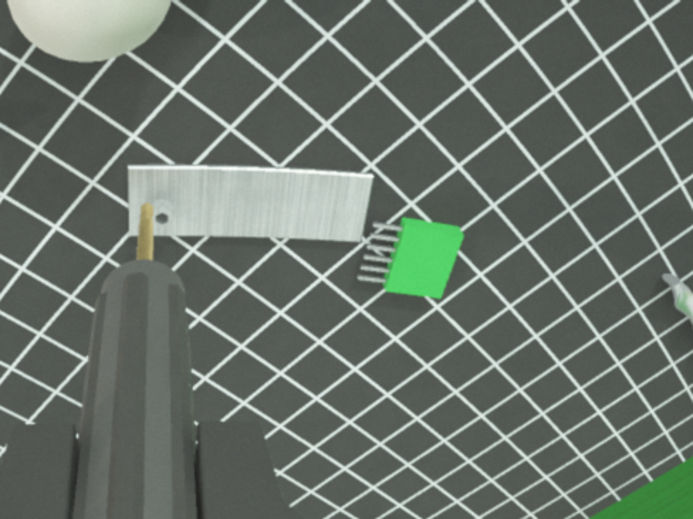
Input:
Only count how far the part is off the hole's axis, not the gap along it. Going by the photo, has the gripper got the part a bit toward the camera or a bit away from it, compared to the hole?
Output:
A bit toward the camera, 5 mm.
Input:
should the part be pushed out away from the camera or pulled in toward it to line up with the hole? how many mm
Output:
pushed out away from the camera, 5 mm
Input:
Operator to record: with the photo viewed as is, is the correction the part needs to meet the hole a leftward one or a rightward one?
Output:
Rightward
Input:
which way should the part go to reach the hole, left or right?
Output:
right
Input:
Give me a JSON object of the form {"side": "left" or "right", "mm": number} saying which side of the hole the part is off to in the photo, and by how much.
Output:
{"side": "left", "mm": 4}
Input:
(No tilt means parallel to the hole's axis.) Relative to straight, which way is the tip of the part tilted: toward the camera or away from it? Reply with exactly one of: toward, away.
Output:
away
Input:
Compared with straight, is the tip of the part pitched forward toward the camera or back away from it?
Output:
The tip is pitched back away from the camera.
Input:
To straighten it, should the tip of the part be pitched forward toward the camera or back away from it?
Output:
The tip should be pitched forward toward the camera.
